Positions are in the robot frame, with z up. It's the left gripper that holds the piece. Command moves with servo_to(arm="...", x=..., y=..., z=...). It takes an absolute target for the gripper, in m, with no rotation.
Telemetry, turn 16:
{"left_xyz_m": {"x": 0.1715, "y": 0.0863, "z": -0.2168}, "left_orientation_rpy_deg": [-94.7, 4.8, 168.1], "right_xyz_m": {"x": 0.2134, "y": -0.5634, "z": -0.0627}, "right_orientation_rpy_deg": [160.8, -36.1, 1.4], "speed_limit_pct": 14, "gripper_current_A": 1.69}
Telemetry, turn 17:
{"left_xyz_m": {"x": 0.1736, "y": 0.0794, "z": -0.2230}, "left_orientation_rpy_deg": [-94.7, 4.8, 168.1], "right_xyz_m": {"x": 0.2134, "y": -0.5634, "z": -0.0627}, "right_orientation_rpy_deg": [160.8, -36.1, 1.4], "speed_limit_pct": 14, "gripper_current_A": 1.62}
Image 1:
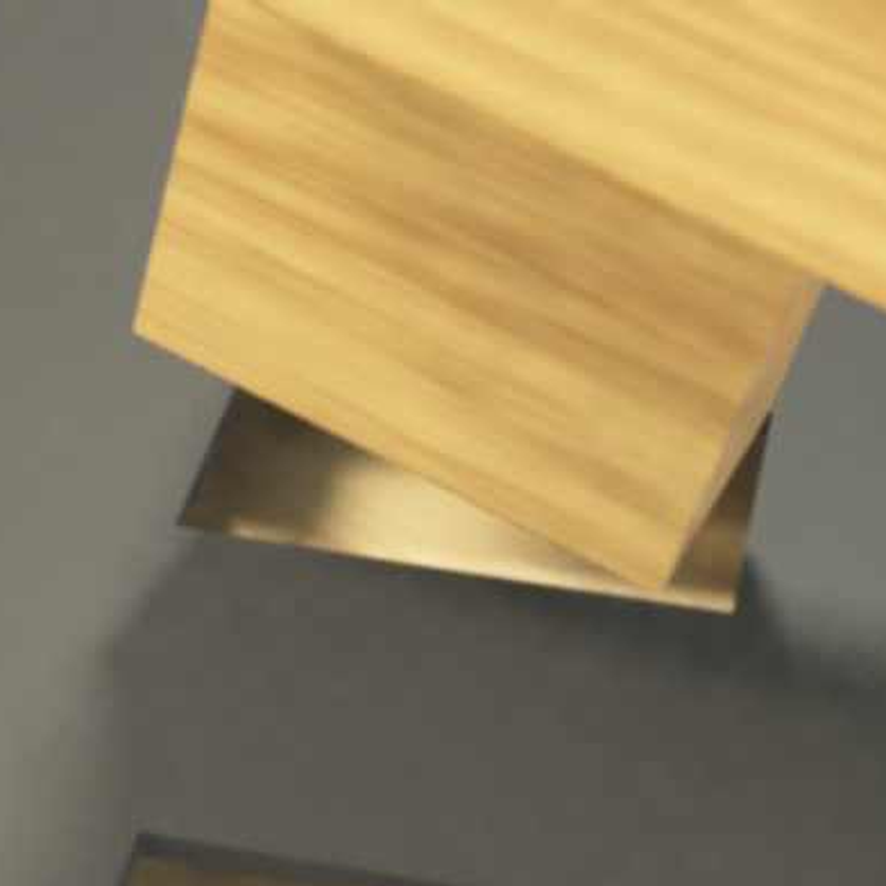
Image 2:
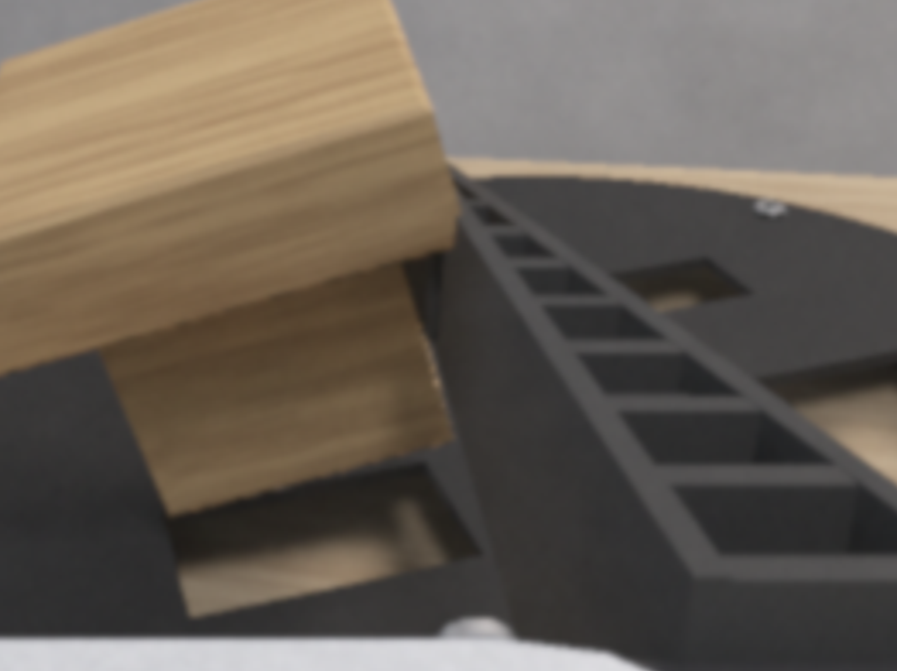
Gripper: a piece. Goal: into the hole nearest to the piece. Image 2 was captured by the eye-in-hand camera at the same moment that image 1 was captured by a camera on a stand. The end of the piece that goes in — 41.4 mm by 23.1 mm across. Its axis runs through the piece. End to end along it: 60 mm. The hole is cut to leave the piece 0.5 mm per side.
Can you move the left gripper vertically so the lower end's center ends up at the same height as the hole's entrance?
servo_to(arm="left", x=0.1736, y=0.0794, z=-0.2357)
